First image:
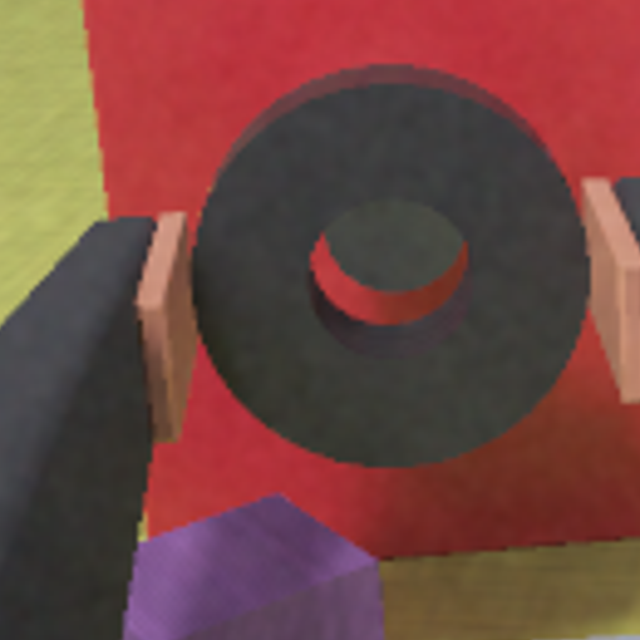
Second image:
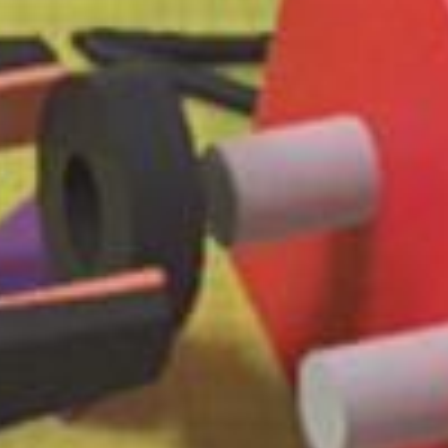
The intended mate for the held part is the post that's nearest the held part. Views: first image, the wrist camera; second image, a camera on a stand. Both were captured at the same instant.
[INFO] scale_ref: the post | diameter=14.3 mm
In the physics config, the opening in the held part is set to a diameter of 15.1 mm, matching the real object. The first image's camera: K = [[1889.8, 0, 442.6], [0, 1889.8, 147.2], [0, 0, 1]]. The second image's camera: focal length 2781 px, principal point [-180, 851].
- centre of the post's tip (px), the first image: [395, 225]
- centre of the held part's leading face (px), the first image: [389, 249]
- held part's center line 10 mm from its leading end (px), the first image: [391, 279]
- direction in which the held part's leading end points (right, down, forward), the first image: [-0.05, -0.22, 0.98]
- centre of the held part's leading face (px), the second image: [154, 200]
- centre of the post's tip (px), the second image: [218, 196]
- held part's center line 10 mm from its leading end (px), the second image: [84, 210]
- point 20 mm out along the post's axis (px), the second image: [77, 223]
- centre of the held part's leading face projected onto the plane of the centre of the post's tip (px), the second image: [216, 188]
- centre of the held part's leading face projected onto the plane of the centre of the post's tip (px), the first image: [387, 219]

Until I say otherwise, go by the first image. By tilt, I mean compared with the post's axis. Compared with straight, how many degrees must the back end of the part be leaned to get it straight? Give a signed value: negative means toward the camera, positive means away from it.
+3.8°

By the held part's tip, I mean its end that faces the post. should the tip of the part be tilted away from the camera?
no

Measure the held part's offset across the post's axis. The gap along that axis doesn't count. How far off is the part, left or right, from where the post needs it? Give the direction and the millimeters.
0.8 mm left

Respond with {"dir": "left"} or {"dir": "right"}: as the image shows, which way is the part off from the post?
{"dir": "left"}
